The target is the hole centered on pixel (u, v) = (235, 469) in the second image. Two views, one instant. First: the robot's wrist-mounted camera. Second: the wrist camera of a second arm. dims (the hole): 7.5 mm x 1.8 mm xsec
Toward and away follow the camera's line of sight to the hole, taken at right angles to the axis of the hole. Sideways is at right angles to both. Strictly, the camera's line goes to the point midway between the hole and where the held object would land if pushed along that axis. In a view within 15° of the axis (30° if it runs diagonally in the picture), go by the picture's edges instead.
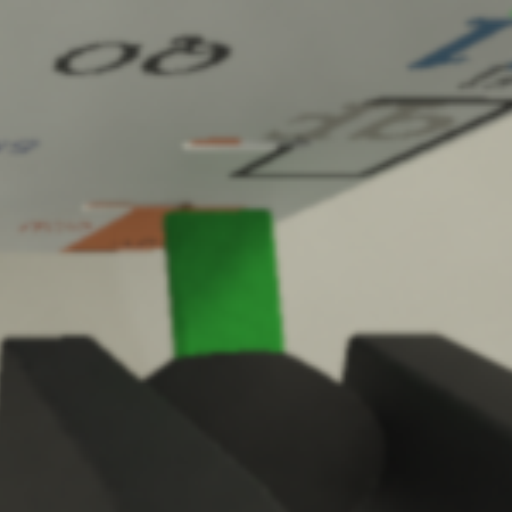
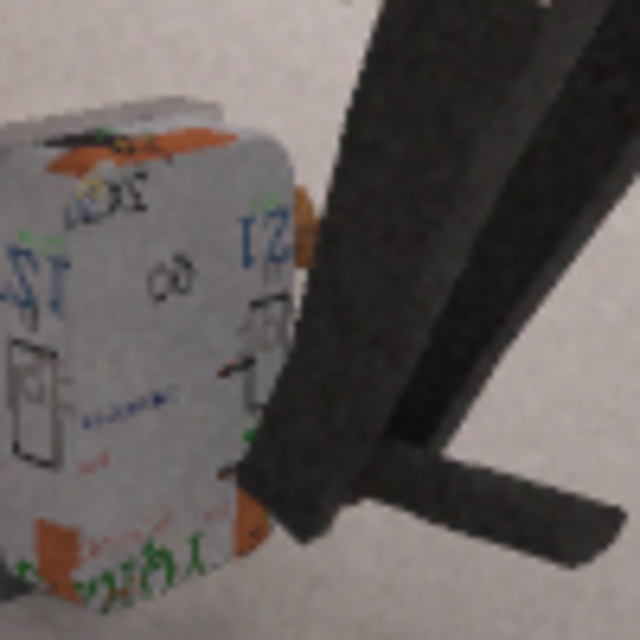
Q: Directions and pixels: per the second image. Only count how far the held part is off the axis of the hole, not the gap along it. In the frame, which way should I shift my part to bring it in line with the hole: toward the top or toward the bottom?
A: bottom

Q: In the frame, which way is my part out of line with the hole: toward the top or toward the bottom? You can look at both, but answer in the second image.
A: top
